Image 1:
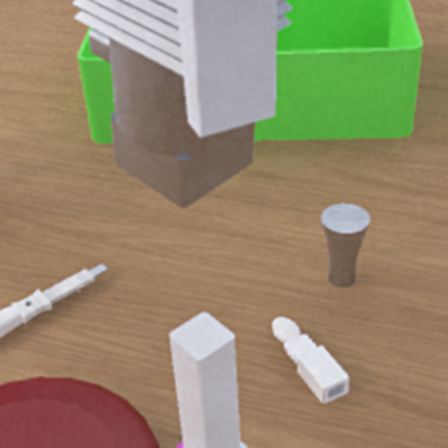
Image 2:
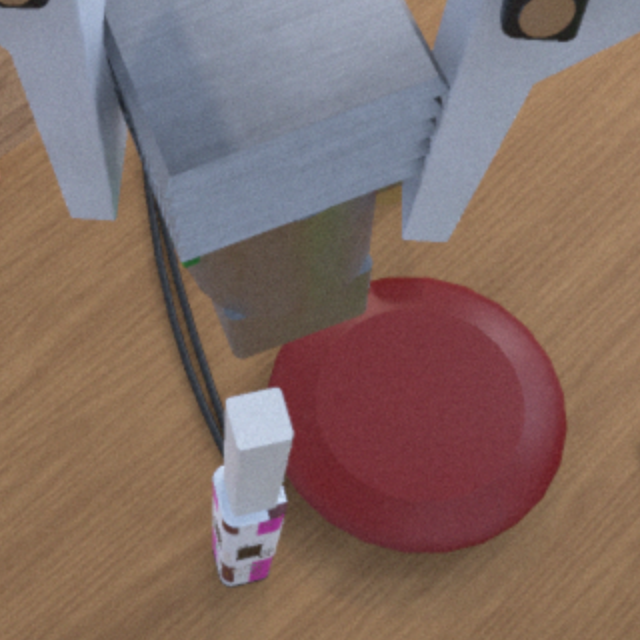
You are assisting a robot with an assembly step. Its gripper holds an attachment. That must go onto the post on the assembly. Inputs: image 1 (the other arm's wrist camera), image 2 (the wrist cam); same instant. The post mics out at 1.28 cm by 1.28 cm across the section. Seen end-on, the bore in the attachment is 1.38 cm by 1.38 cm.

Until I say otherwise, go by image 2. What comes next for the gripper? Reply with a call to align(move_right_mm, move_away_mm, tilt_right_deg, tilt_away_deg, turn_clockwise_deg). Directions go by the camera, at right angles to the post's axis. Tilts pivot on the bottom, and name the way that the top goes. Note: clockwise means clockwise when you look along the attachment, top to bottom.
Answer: align(-0.1, -0.4, 6, 2, 6)

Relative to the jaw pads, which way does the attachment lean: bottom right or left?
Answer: right

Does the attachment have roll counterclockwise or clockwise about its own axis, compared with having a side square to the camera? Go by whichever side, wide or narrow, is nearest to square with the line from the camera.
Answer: counterclockwise

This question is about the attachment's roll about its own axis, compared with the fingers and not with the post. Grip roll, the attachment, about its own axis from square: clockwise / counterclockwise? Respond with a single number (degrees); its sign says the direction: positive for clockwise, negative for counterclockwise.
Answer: -24
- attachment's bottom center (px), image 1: (183, 162)
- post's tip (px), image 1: (201, 335)
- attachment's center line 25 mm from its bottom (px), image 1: (182, 62)
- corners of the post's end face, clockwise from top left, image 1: (167, 334), (204, 311), (236, 336), (198, 361)
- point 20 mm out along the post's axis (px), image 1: (196, 278)
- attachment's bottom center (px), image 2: (278, 279)
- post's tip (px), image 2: (259, 418)
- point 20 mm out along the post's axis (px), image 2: (264, 377)
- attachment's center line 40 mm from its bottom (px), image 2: (265, 89)
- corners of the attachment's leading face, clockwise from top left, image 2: (189, 246), (318, 198), (370, 312), (236, 362)
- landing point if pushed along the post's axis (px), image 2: (260, 416)
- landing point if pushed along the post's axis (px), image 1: (200, 335)
